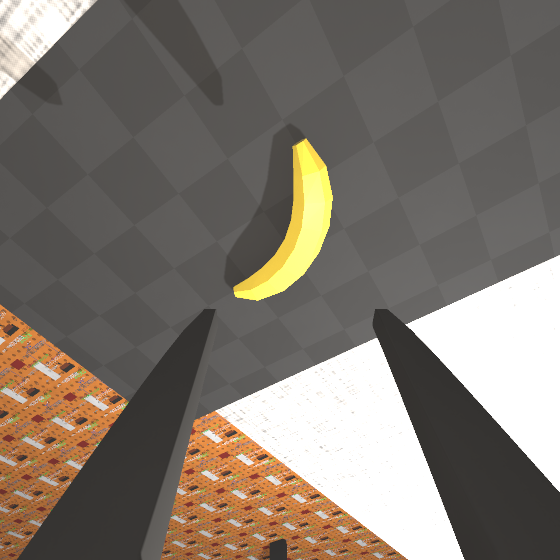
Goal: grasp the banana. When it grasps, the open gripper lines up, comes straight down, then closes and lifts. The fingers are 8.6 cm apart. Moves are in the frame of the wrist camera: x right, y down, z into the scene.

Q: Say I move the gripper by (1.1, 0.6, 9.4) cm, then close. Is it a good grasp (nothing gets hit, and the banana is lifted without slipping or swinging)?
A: No.
